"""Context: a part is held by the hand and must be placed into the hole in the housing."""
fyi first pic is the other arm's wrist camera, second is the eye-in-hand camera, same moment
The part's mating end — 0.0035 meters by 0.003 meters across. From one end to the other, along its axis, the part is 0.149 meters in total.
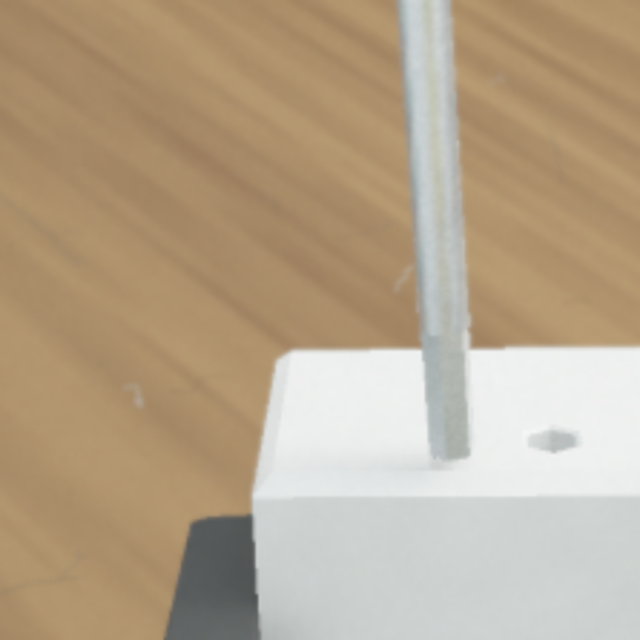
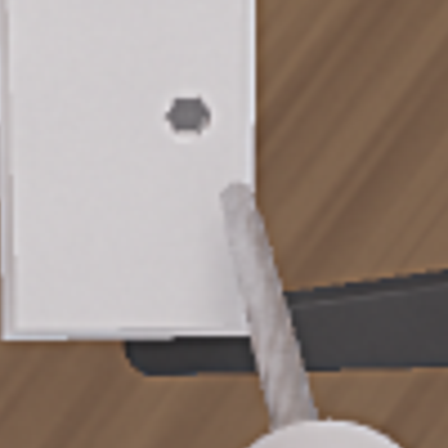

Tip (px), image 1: (452, 452)
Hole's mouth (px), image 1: (551, 438)
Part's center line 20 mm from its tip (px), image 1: (435, 191)
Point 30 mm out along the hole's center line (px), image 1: (560, 44)
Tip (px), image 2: (236, 196)
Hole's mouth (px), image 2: (188, 117)
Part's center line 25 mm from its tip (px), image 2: (256, 271)
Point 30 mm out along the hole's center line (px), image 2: (204, 181)
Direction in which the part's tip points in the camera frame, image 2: [-0.01, -0.39, 0.92]
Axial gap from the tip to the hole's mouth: 1 mm
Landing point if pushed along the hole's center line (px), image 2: (236, 194)
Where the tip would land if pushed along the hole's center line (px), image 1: (452, 467)
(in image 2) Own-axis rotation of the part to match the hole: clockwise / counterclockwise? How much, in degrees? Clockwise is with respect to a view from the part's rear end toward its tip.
Can't tell exactly from this view: somewhere between 7.0° counterclockwise and 36.0° counterclockwise. A closer look or another angle would help.
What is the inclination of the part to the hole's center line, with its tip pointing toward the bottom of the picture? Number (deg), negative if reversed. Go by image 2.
-3.1
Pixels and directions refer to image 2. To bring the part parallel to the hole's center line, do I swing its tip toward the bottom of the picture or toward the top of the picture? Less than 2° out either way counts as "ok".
Down
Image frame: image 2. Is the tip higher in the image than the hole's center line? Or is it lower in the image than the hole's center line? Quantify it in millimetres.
Lower, 7 mm
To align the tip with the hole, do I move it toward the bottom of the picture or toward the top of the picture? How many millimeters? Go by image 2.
Up, 7 mm
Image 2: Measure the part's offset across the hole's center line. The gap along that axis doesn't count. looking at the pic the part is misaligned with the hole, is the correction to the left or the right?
to the left
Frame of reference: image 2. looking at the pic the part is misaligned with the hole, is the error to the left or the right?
to the right
